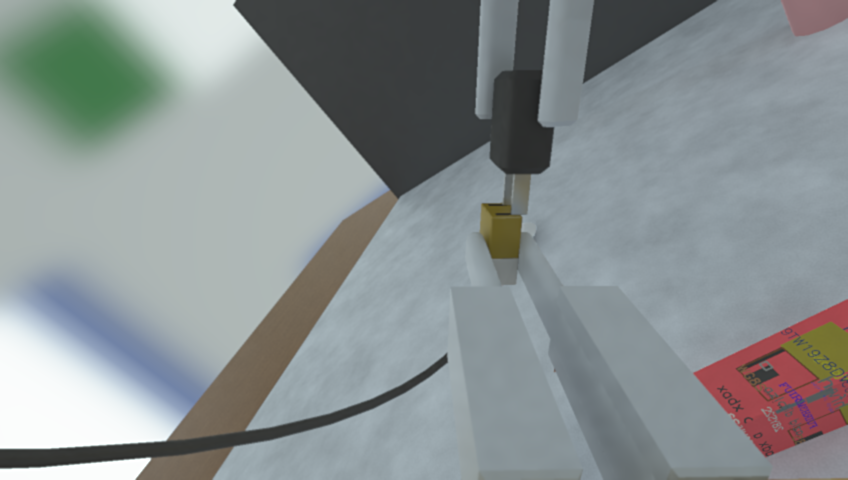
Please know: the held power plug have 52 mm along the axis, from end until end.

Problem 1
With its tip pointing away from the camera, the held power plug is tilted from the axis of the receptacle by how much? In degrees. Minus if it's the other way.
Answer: 0

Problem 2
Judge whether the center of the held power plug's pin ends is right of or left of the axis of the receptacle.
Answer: Right

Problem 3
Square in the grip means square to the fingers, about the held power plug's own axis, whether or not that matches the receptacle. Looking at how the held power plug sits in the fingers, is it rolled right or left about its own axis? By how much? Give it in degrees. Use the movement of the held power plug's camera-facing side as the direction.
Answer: Left, 27°

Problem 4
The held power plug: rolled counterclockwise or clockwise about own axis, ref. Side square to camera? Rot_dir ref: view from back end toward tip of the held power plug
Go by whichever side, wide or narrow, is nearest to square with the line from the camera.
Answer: Counterclockwise

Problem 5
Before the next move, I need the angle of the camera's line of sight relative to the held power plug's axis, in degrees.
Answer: 73°

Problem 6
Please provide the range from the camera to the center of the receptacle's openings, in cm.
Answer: 16.9 cm

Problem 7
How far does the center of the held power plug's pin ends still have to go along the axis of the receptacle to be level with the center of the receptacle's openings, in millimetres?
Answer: 0.2 mm

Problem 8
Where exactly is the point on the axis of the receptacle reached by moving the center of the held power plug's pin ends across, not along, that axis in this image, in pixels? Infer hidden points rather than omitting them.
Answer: (501, 208)

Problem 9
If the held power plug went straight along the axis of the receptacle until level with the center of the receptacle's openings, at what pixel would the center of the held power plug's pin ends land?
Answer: (514, 210)
